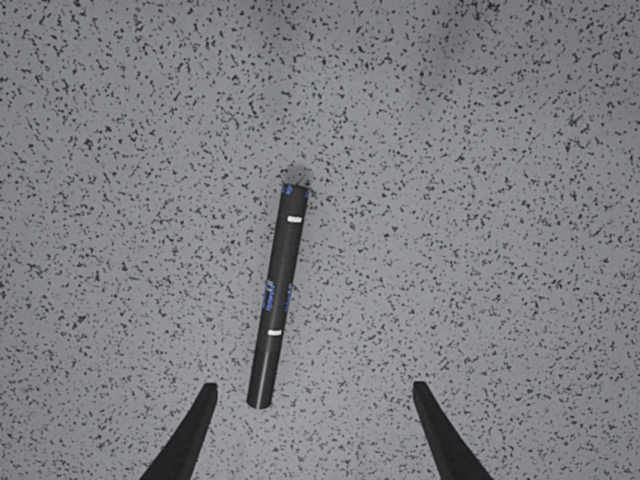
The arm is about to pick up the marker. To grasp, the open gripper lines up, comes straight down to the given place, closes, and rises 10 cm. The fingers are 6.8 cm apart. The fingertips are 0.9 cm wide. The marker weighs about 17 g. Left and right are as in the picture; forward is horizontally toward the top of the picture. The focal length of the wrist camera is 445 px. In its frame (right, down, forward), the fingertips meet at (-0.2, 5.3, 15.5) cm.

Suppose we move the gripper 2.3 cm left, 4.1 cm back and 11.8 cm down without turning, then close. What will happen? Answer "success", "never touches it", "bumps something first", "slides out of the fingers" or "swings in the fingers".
success

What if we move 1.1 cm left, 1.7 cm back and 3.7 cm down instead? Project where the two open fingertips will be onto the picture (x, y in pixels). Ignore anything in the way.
(213, 378) and (368, 377)

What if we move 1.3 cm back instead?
(219, 424) and (410, 422)

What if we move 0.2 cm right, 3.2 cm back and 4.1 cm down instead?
(245, 404) and (395, 403)
